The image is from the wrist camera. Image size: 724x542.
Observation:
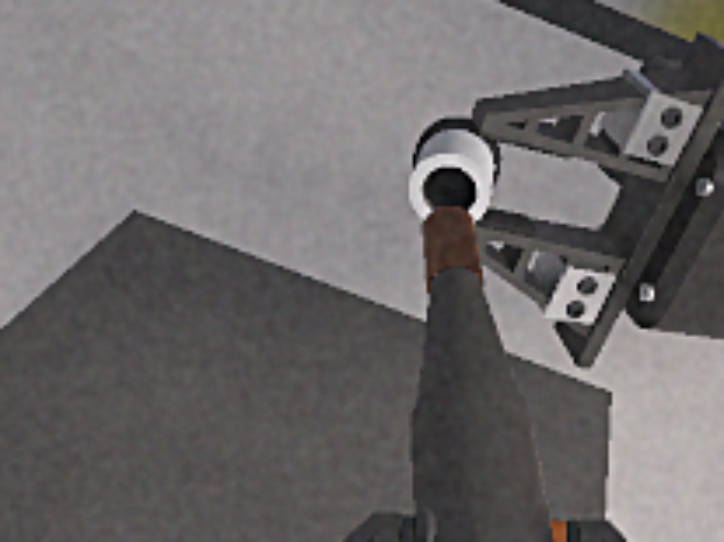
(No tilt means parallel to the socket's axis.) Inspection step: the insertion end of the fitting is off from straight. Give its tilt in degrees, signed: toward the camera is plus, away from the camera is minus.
12°
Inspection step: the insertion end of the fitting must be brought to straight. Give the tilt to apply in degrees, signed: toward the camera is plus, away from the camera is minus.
-12°
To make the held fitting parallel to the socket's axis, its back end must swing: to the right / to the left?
Left
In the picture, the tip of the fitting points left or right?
left
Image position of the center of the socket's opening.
(449, 192)
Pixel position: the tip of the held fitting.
(448, 225)
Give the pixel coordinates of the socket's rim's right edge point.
(474, 198)
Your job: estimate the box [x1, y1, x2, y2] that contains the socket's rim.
[424, 168, 474, 214]
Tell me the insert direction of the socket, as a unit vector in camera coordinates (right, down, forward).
[-0.02, -0.44, 0.90]
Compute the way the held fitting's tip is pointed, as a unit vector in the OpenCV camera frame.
[-0.17, -0.64, 0.75]
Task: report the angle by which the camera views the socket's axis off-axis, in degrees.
23°
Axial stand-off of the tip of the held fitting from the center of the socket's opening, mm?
16.3 mm
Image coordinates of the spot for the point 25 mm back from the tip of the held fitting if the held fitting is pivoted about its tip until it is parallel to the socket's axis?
(435, 281)
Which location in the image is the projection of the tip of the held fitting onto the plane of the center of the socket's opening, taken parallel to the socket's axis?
(455, 196)
